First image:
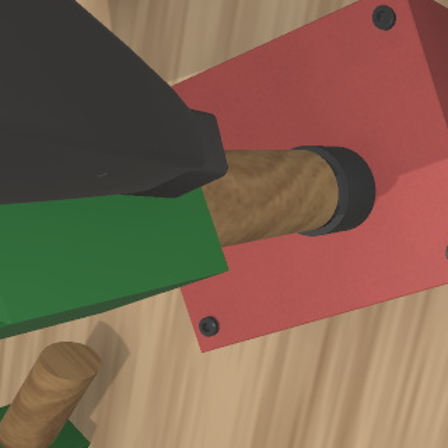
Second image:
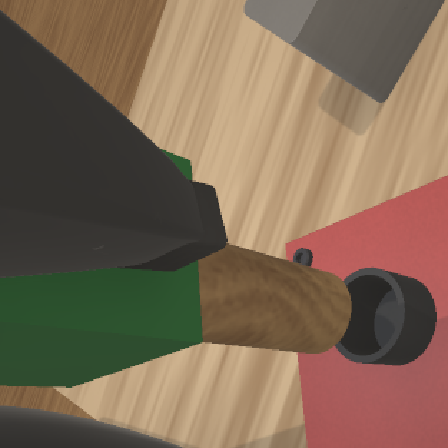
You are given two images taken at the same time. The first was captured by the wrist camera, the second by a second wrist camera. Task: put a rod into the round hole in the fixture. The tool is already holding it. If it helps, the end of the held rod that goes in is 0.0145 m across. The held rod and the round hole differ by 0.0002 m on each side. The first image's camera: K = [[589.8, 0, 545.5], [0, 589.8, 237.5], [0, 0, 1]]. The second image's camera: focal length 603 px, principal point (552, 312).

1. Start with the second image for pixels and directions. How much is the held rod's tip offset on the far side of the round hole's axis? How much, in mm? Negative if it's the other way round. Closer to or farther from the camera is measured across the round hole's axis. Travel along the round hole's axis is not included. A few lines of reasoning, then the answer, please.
The second image: tip at (317, 312), round hole at (365, 314)
The first image: tip at (303, 190), round hole at (308, 191)
Let g be the gap along the axis, d the offset away from the second image's camera, and s the offset downward in the second image
s ≈ 1.0 mm
In the second image it looks 7.9 mm out along the axis: 0.67 g + 0.74 d = 7.9
In the first image it looks 0.8 mm out along the axis: 0.6 g - 0.79 d - 0.13 s = 0.8
Solving: g = 7.1 mm, d = 4.2 mm
=> 4.2

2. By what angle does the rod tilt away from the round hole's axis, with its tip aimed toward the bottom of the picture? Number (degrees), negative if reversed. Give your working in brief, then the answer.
Tip at (317, 312)
30 mm back along its center line: (148, 279)
If it were straight, that would be at (142, 284)
The difference has a component of 5.7 px toward the top of the picture
At about 7.75 px/mm, that's 5.7 / 7.75 = 0.7 mm
Its back end leans asin(0.7 / 30) = 1° that way, so its tip points toward the bottom of the picture
=> 1

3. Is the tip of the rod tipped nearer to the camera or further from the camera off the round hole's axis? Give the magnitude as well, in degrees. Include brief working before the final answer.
If it were straight, the rod would be seen about 46° from end-on
It's seen about 44° from end-on
Its back end leans 46 - 44 = 2° nearer to the camera, so its tip points further from the camera
=> further, 2°
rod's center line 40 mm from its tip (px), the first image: (69, 212)
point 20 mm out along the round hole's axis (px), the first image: (229, 197)
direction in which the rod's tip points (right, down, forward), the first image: [0.29, -0.14, 0.95]
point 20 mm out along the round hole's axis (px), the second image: (275, 299)
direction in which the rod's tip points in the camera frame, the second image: [0.37, 0.14, 0.92]
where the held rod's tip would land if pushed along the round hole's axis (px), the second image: (347, 317)
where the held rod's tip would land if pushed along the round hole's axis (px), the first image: (327, 188)
